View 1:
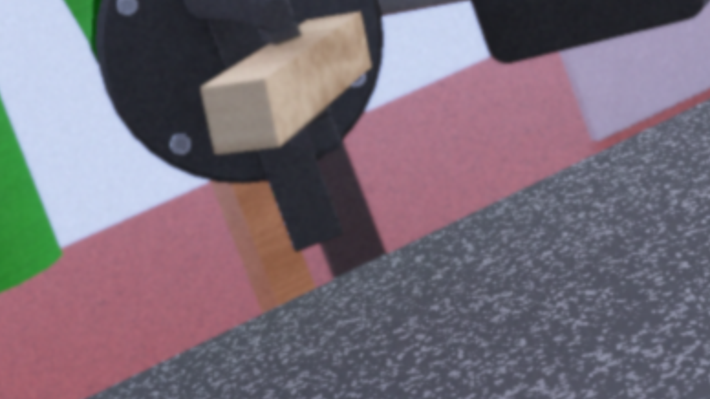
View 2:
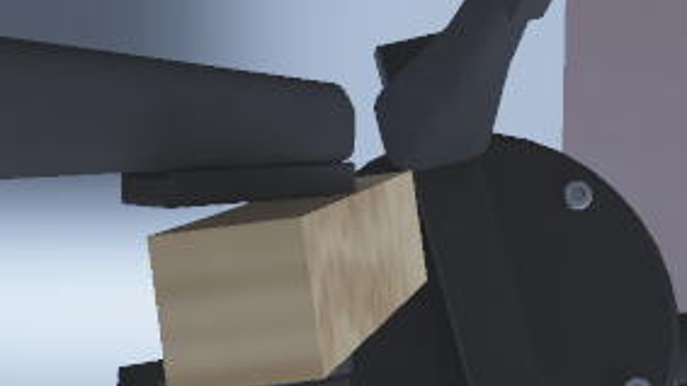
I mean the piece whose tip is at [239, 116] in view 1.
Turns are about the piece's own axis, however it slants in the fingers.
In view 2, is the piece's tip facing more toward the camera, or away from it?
away
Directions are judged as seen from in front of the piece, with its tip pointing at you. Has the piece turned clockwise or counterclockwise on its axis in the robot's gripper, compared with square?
clockwise
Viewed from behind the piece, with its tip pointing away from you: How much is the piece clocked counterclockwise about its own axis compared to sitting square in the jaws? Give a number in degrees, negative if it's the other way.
9
